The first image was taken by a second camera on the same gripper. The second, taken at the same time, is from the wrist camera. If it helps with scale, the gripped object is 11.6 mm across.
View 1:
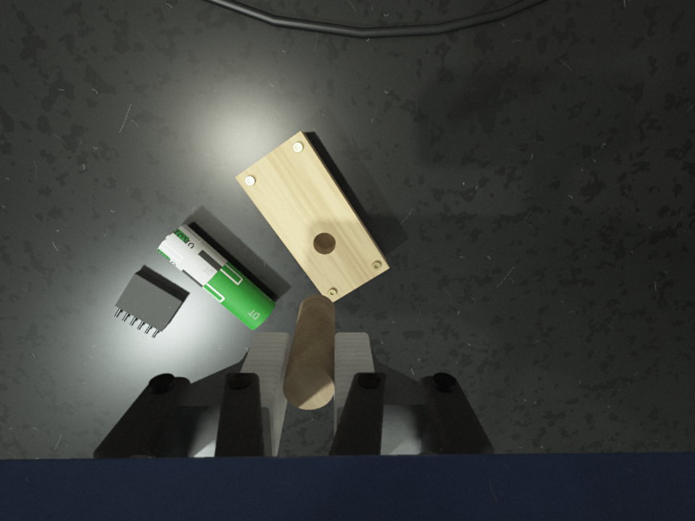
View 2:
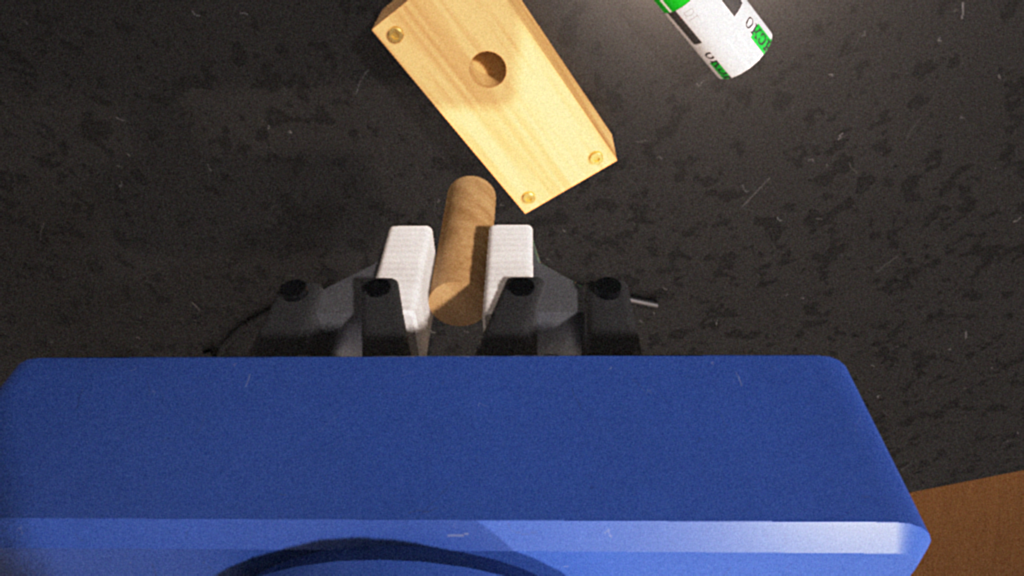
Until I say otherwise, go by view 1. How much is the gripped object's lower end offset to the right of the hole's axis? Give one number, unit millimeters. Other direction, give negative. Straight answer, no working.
0
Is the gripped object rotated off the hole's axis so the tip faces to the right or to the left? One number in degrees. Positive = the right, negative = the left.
0
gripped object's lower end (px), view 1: [317, 310]
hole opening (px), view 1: [324, 243]
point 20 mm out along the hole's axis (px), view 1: [323, 255]
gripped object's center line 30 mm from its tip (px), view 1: [311, 365]
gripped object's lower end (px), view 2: [471, 196]
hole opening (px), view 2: [487, 69]
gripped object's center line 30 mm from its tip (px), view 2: [461, 276]
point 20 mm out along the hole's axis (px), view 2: [484, 95]
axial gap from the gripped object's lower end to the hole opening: 78 mm
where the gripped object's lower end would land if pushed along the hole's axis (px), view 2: [487, 68]
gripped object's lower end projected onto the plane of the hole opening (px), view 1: [324, 244]
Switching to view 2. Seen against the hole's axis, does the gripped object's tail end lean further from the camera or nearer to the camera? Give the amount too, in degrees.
0 deg
